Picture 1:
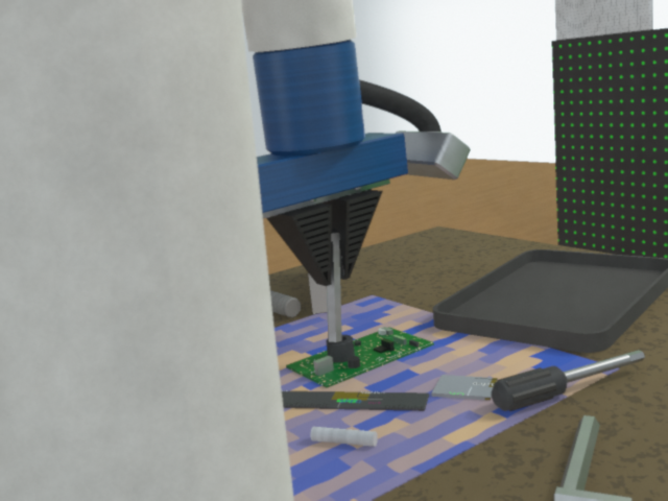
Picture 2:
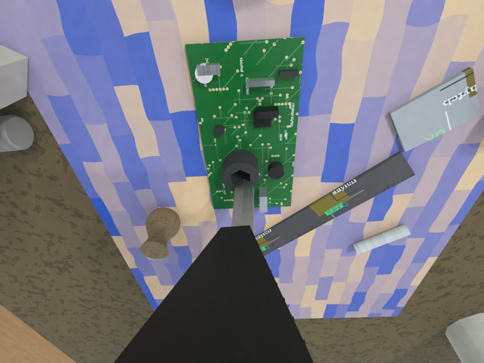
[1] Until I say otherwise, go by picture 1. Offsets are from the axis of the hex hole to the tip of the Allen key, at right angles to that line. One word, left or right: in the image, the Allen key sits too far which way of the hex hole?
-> left
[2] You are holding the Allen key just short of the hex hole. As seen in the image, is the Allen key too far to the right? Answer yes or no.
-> No
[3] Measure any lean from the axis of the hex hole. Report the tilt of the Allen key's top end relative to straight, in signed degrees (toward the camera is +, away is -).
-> -4°
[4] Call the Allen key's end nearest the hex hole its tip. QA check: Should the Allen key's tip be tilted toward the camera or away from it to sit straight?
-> The tip should be tilted 4° away from the camera.
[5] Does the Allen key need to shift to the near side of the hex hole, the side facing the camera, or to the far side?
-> far
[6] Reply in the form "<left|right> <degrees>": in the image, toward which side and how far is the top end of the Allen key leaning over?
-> right 5
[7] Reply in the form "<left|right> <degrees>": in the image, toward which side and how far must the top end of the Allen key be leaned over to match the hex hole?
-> left 5
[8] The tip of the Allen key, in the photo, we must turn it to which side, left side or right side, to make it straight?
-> right
